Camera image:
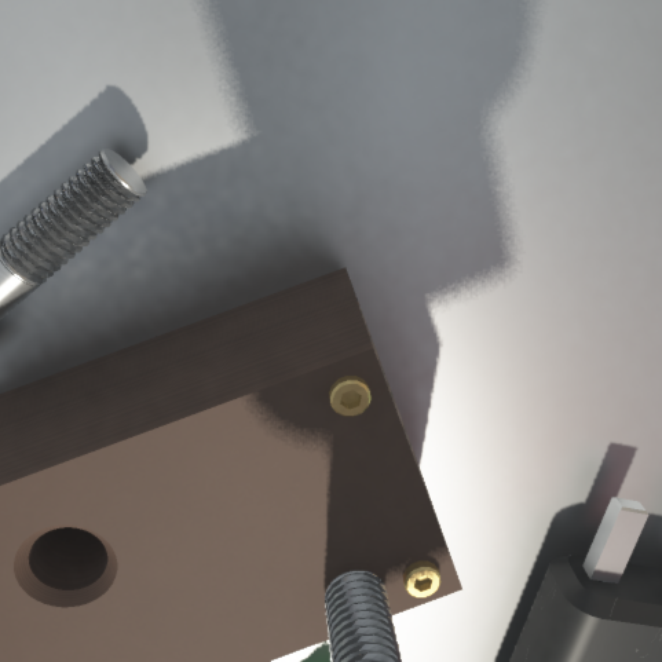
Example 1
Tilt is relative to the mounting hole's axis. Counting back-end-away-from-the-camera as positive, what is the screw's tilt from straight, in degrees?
-2 degrees
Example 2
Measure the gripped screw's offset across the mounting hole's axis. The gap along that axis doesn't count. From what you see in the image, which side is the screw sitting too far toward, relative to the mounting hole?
The right
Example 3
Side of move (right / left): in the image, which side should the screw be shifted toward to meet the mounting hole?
Left
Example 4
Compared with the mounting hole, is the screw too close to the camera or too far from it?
Too far
